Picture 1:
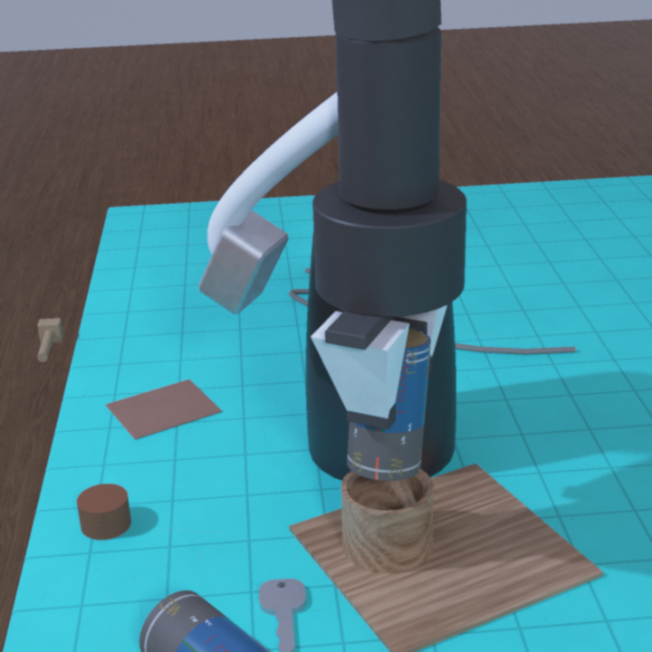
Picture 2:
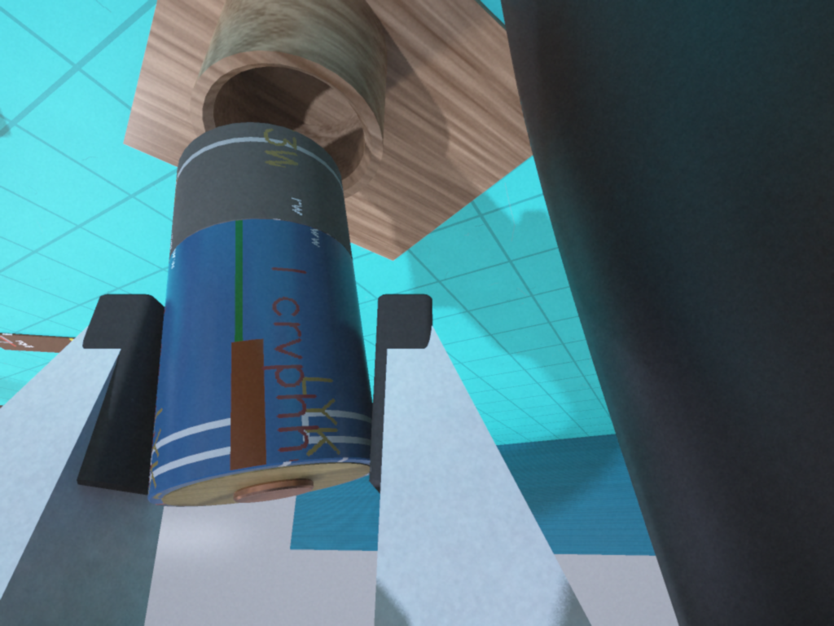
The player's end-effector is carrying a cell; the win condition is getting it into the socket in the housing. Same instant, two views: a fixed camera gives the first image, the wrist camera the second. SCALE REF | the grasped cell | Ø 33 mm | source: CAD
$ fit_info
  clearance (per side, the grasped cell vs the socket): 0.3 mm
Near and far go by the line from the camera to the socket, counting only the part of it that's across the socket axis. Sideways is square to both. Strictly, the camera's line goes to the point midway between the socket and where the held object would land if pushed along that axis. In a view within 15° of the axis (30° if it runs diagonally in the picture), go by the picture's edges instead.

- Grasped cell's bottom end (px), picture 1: (383, 465)
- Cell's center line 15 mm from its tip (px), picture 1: (385, 434)
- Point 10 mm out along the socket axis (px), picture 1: (386, 467)
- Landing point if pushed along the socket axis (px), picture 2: (274, 141)
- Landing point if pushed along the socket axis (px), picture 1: (383, 490)
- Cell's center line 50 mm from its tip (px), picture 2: (272, 415)

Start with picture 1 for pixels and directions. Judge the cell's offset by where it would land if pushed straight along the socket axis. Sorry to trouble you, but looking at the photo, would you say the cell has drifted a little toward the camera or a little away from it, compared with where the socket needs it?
toward

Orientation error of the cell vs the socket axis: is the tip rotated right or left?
Left

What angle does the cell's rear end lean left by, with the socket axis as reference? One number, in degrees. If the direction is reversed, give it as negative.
-4
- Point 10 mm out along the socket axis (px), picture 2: (284, 174)
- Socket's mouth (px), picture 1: (387, 486)
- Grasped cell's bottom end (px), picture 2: (264, 186)
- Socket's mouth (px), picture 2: (290, 142)

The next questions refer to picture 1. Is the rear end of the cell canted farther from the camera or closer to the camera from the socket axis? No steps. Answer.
Farther
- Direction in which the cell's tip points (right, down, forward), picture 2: [-0.18, -0.88, 0.44]
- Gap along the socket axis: 13.6 mm

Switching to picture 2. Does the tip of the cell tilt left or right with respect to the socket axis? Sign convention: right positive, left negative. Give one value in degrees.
-10
